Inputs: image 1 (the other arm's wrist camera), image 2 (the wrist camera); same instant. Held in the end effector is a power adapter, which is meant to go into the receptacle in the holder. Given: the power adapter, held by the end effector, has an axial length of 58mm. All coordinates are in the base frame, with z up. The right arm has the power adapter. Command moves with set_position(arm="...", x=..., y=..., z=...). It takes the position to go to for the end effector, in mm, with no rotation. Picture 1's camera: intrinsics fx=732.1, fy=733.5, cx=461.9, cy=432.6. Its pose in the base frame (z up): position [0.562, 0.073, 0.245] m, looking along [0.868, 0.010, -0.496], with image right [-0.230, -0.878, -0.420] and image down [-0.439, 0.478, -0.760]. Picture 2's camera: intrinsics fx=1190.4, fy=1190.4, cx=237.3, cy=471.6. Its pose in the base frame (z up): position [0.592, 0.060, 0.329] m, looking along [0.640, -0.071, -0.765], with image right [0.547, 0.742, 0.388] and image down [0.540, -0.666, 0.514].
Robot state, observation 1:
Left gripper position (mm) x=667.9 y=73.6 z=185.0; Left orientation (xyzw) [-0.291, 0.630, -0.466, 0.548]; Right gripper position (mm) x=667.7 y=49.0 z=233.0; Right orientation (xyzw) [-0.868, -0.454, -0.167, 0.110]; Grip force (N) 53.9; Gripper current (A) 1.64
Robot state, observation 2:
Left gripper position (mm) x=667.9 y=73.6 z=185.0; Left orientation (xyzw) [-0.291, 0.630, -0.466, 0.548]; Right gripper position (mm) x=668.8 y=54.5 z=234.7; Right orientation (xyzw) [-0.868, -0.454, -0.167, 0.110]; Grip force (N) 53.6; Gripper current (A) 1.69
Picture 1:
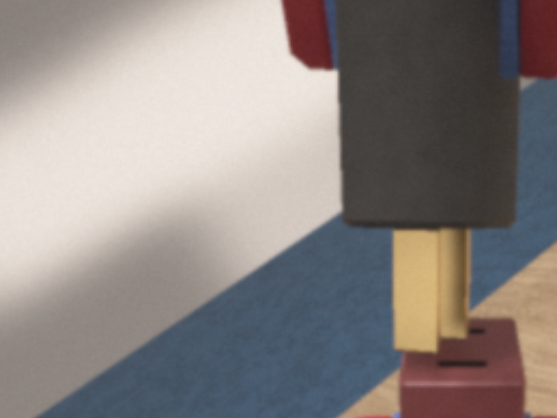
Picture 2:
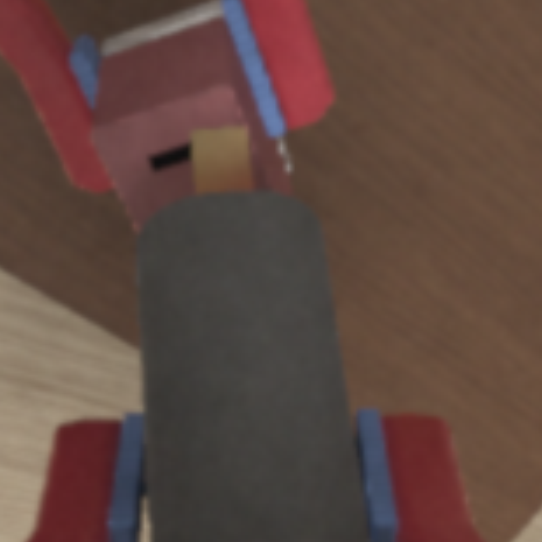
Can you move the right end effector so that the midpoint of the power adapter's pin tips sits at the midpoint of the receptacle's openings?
set_position(arm="right", x=671.3, y=50.7, z=231.2)
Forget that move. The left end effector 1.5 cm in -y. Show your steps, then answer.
Now at x=667.9 y=73.6 z=185.0
Move by x=0.0 y=-15.0 z=0.0
x: 667.9 + 0.0 = 667.9
y: 73.6 - 15.0 = 58.6
z: 185.0 + 0.0 = 185.0
=> set_position(arm="left", x=667.9, y=58.6, z=185.0)
